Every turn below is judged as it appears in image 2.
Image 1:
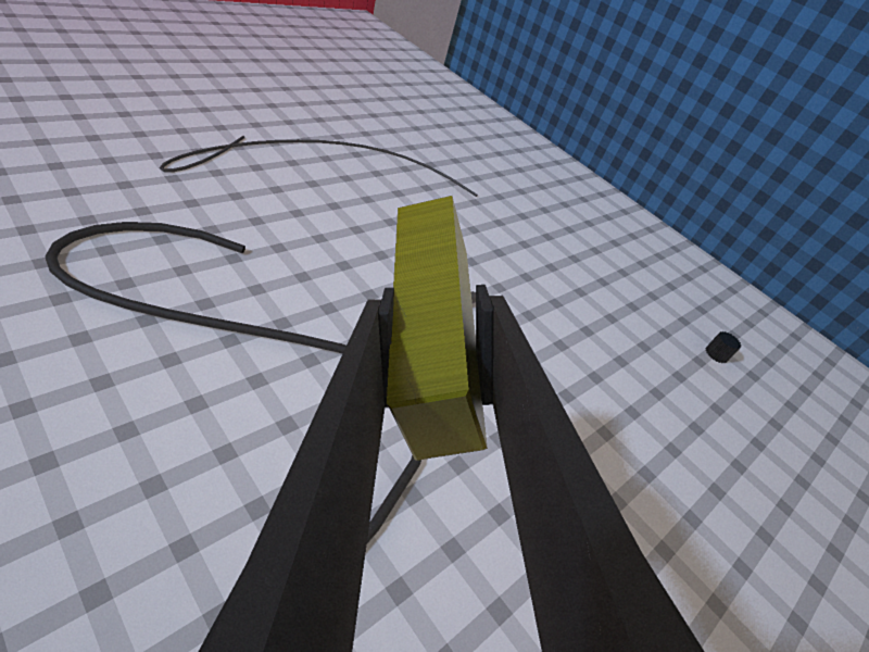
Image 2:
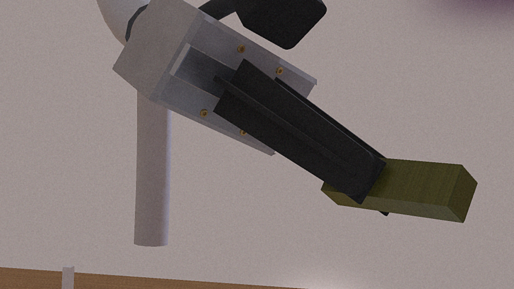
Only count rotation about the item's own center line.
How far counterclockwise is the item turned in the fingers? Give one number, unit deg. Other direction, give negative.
-12.5
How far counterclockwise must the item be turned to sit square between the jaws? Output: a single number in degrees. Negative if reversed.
12.5
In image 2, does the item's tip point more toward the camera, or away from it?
toward
